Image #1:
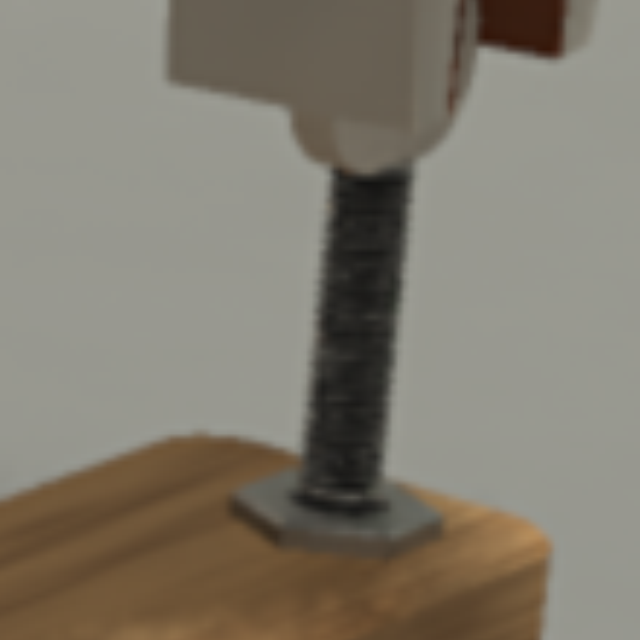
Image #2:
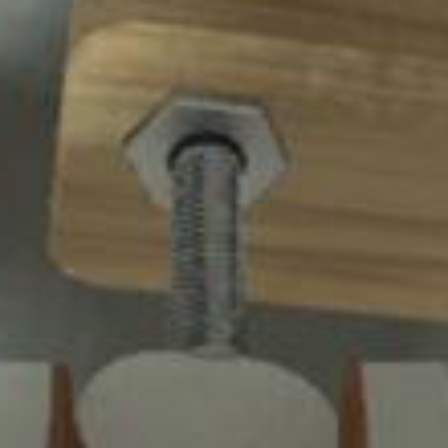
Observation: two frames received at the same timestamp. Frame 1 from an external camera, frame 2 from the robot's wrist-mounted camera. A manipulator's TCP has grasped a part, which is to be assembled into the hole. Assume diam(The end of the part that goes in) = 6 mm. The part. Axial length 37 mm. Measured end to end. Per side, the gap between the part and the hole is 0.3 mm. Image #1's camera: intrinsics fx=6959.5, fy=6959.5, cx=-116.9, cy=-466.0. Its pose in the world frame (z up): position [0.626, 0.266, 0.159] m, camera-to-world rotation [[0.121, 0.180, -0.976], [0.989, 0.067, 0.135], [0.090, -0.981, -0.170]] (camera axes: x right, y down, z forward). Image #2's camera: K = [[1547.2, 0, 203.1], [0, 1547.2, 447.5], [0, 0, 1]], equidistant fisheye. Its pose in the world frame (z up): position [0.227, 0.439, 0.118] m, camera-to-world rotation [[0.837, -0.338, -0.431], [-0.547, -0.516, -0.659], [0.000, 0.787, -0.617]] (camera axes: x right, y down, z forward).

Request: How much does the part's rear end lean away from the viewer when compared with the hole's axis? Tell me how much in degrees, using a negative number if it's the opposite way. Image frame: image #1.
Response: 0
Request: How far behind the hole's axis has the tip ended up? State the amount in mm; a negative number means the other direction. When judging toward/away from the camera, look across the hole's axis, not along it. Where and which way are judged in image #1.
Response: 0
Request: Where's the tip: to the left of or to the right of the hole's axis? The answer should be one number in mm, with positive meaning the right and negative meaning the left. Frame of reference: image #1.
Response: 0
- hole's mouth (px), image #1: [337, 499]
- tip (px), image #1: [339, 487]
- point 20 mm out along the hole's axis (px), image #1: [367, 216]
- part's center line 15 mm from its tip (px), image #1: [361, 275]
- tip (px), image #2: [206, 168]
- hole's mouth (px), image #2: [206, 162]
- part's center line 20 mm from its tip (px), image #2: [207, 341]
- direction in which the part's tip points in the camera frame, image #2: [0.00, -0.79, 0.62]
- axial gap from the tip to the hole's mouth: 1 mm
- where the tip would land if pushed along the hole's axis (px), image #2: [206, 162]
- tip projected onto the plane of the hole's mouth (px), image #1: [337, 499]
